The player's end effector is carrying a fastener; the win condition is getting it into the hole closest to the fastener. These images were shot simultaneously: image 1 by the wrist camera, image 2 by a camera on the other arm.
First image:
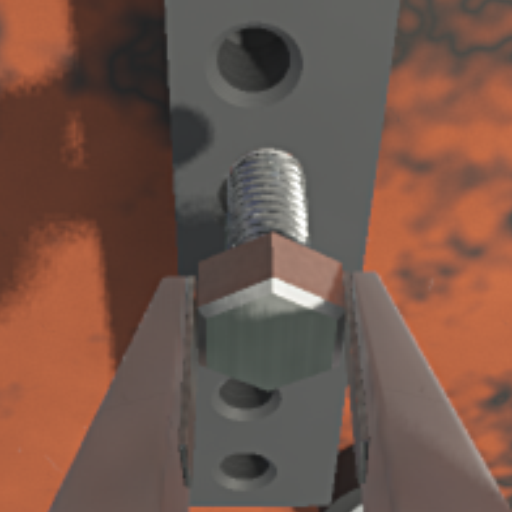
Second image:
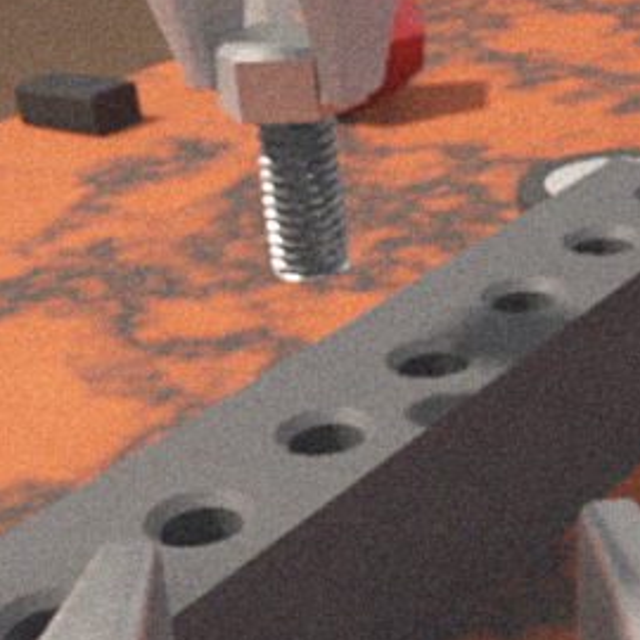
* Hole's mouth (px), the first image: (253, 66)
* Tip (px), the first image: (266, 177)
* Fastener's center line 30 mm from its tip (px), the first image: (269, 319)
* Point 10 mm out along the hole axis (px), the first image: (255, 99)
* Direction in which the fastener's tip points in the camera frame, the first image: [0.01, -0.71, 0.70]
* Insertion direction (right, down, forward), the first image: [-0.01, -0.70, 0.71]
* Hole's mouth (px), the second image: (325, 430)
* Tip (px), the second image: (312, 268)
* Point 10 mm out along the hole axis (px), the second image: (316, 373)
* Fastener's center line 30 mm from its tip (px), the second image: (287, 66)
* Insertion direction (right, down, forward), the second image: [0.08, 0.83, 0.54]
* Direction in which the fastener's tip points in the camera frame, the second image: [0.07, 0.84, 0.54]
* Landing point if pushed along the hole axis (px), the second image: (333, 418)
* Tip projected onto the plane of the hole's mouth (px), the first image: (261, 86)

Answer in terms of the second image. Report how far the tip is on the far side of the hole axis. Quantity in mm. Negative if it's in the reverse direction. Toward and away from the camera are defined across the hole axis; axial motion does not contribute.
3.8

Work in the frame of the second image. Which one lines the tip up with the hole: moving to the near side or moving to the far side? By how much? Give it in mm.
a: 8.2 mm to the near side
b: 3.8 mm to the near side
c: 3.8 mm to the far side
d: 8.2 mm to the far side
b
